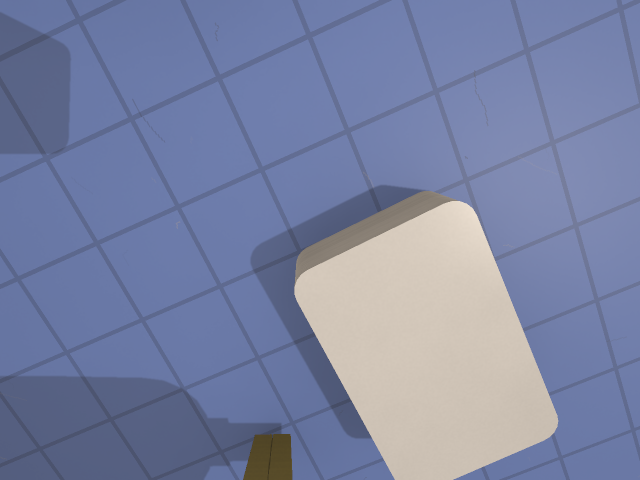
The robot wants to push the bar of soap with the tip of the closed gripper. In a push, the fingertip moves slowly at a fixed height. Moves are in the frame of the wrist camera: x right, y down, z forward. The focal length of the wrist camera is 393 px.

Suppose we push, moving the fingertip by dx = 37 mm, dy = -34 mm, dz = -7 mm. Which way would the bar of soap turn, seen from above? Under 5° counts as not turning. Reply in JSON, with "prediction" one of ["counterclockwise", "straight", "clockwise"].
{"prediction": "straight"}
